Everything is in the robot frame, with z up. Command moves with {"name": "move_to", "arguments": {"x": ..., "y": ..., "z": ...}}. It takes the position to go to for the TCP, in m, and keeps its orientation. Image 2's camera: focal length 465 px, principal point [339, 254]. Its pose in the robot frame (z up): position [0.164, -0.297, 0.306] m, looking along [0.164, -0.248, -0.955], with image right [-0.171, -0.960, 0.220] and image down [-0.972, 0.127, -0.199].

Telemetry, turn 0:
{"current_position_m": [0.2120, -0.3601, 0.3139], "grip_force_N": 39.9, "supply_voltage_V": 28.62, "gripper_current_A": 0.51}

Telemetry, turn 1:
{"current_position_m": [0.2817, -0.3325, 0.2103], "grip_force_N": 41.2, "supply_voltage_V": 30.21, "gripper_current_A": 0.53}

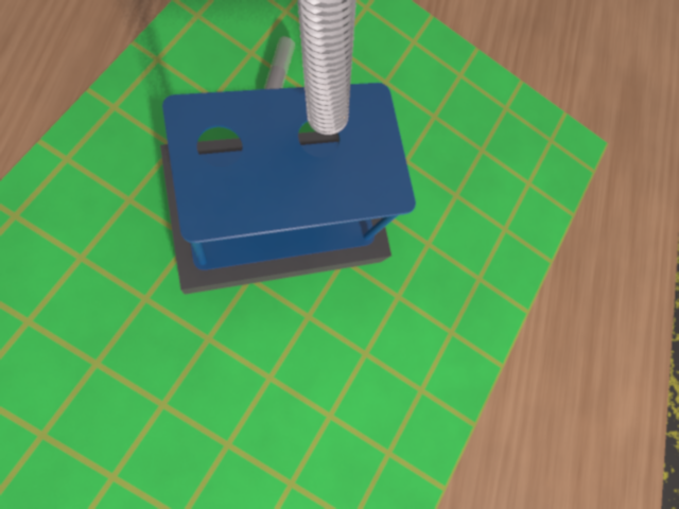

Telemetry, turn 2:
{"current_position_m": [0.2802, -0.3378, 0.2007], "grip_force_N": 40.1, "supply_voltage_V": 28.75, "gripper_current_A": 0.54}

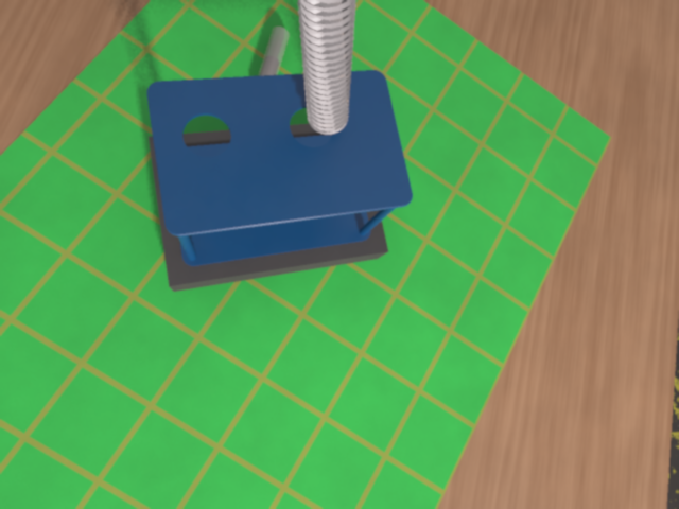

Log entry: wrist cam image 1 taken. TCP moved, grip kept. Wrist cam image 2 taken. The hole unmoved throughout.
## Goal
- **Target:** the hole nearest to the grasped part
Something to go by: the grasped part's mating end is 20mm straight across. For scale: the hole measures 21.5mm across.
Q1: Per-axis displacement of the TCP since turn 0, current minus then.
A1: [0.0682, 0.0223, -0.1132]

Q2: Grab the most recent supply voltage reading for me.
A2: 28.75 V

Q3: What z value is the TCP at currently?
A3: 0.2007 m
